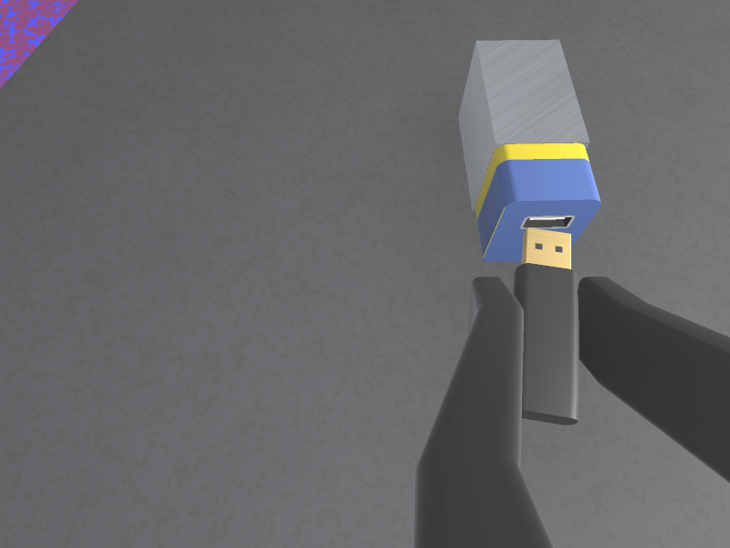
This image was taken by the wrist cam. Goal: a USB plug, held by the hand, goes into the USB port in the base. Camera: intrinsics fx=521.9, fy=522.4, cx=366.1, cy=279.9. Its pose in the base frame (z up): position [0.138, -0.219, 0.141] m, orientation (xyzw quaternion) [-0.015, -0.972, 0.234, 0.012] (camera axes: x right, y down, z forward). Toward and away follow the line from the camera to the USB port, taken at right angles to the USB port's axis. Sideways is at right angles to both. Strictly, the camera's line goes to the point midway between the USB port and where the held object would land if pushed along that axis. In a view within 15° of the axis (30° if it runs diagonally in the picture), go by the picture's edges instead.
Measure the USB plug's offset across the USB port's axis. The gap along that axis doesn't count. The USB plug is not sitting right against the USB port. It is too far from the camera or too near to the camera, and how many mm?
Too far from the camera, by 1.8 mm.
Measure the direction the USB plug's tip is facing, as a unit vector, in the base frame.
[-0.20, -0.98, 0.01]
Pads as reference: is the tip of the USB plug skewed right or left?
right
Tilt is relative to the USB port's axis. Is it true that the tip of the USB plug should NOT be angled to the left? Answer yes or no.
no
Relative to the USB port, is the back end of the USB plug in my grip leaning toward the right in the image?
No
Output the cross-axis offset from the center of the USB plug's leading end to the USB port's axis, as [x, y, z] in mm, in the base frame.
[0.0, 0.0, 2.0]
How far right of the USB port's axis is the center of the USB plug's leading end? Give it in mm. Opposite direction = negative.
-0.8
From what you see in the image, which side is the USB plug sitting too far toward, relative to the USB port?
The left
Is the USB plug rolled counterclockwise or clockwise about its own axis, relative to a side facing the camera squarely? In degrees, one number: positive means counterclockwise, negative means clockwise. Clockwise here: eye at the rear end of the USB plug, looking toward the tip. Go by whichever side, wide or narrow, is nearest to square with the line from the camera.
-16
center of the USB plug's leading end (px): (546, 234)
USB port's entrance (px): (547, 222)
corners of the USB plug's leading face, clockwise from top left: (526, 226), (571, 233), (565, 241), (522, 235)
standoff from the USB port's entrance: 2.5 mm
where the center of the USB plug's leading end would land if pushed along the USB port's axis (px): (544, 226)
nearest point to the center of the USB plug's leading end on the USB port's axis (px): (548, 230)
